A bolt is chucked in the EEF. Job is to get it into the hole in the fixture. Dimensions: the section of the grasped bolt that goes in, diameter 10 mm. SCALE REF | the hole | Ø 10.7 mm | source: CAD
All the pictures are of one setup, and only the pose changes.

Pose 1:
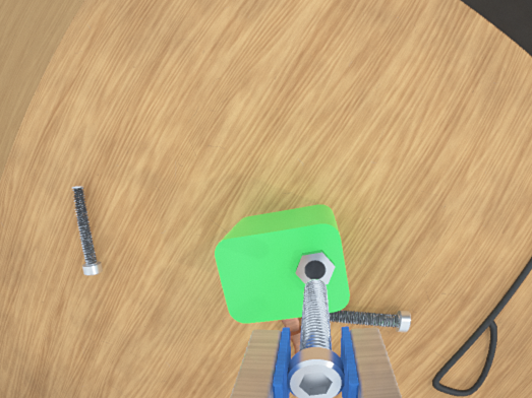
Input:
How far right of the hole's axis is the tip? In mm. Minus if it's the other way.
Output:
0.0

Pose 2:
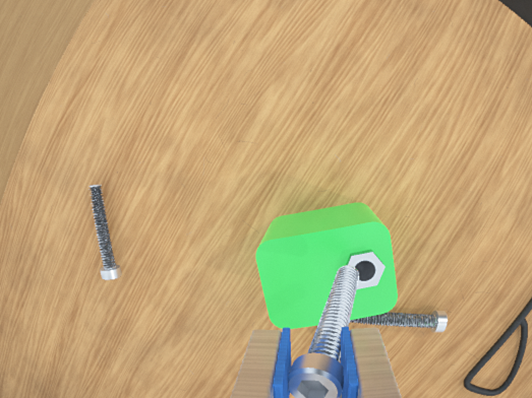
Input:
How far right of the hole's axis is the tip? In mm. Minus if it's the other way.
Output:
-7.5

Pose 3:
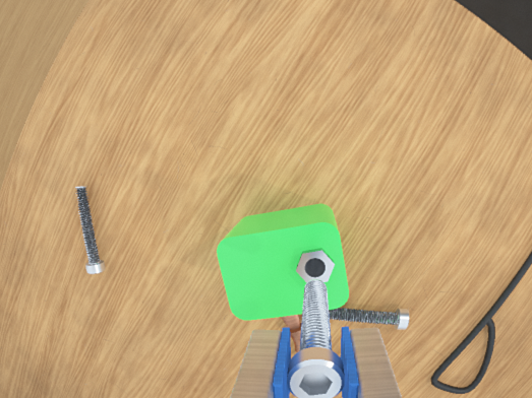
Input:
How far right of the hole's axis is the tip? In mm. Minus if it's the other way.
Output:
0.0

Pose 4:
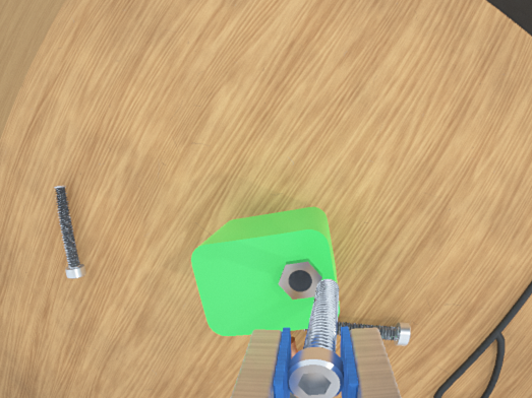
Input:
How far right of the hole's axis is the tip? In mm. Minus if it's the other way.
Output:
12.2

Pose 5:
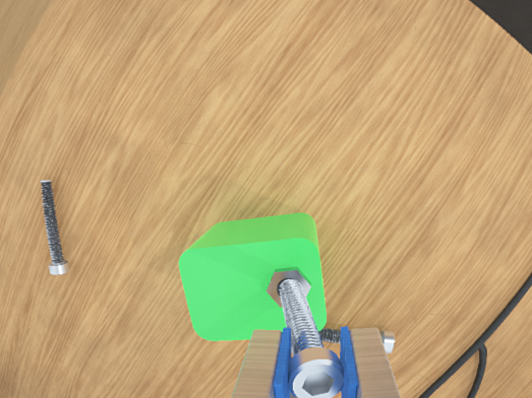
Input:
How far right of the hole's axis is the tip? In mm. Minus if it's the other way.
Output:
0.8

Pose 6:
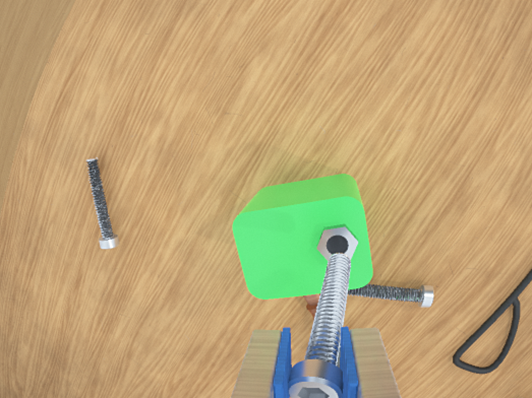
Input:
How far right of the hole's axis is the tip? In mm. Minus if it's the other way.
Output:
0.9

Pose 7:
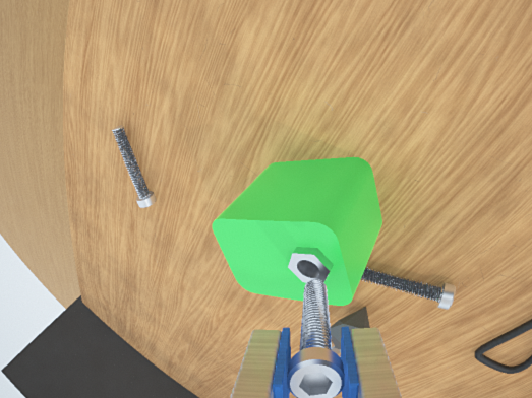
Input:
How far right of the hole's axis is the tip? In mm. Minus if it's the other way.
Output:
6.9

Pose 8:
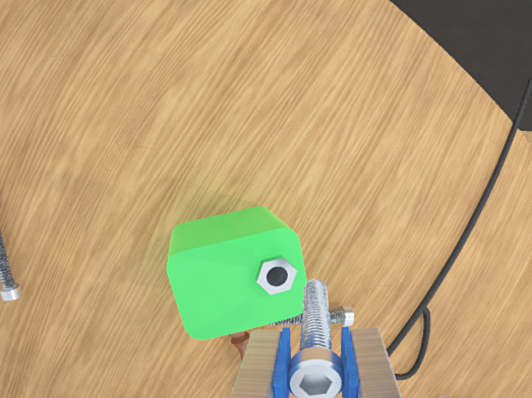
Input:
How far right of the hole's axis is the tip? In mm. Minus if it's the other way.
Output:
11.7
